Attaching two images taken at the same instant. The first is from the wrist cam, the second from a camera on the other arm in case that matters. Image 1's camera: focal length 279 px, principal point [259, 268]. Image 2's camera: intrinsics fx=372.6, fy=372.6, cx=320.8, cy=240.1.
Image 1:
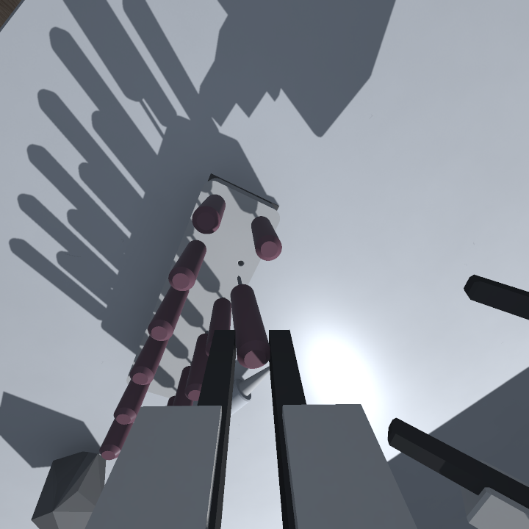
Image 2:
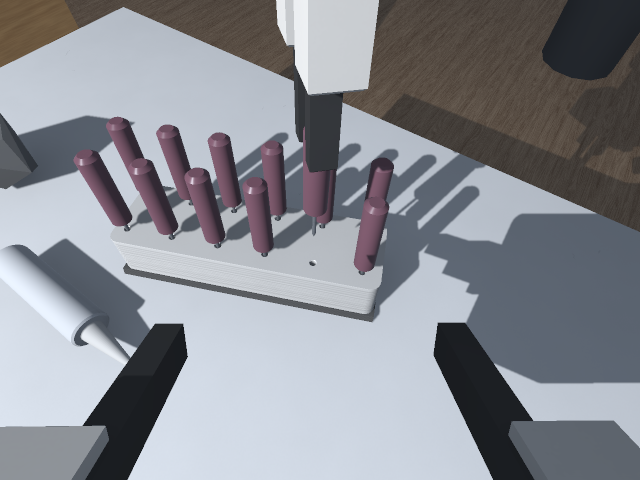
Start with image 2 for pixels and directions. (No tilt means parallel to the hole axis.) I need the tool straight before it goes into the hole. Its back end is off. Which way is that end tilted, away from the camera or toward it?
Toward the camera.
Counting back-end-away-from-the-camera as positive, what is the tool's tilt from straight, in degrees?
-4 degrees
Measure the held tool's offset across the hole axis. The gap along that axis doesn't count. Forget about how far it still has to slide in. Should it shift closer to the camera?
Yes
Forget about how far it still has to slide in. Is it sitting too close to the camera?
No
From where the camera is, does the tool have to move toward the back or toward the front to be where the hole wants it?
front
